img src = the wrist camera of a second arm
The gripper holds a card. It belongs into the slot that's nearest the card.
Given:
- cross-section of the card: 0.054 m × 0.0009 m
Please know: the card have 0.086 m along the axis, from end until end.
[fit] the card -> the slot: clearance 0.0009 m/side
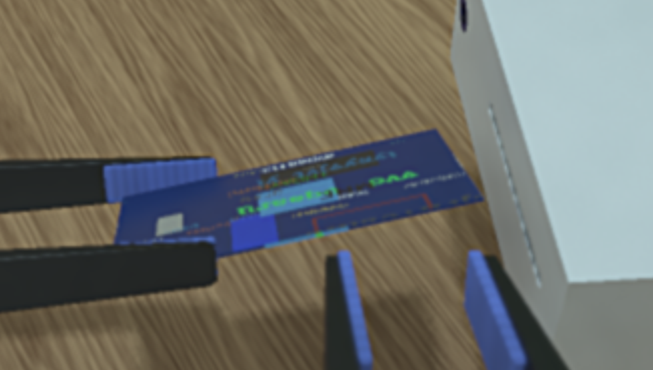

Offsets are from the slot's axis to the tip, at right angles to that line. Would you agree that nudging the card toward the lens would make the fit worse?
No
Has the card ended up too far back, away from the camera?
Yes
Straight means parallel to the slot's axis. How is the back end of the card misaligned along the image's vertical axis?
Tilted down
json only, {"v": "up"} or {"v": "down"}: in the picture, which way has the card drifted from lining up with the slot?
{"v": "up"}
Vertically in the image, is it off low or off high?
High
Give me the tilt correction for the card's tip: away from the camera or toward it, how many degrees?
Away from the camera, 3°
